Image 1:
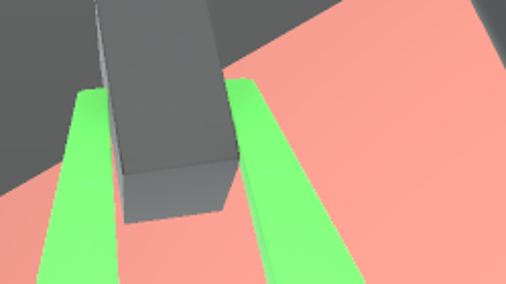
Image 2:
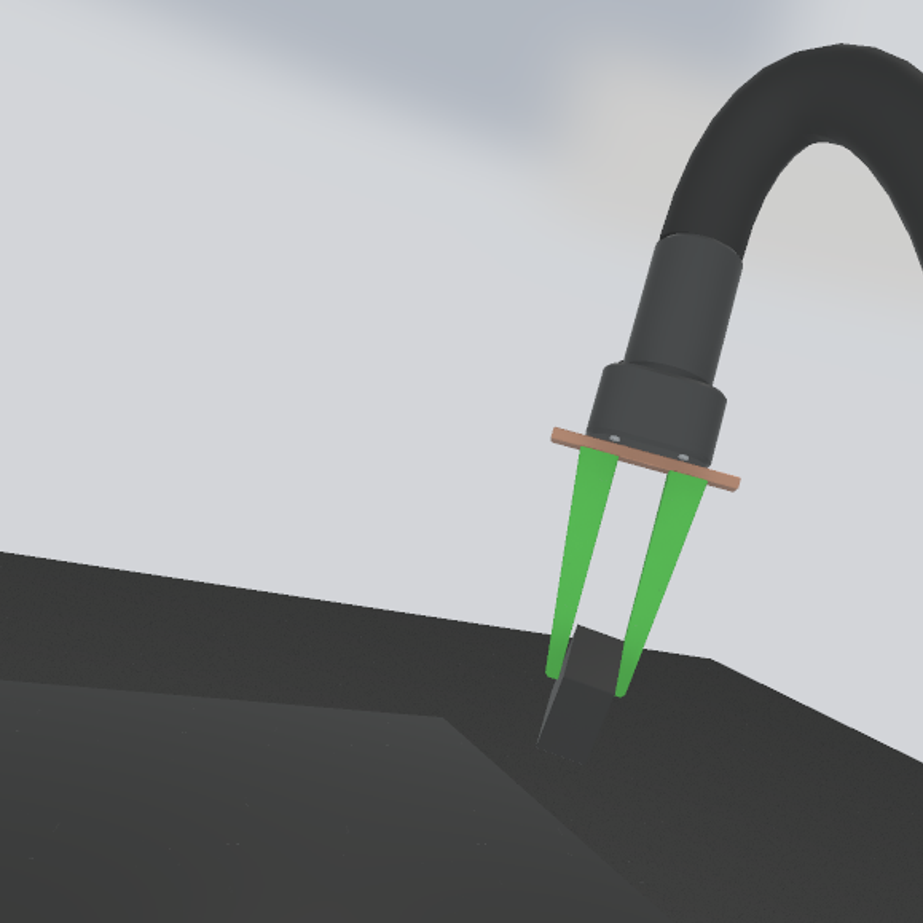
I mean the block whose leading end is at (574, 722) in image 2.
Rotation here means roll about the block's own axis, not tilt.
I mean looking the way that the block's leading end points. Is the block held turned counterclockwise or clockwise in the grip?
Counterclockwise

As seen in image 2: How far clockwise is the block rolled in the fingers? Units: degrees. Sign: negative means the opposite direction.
5
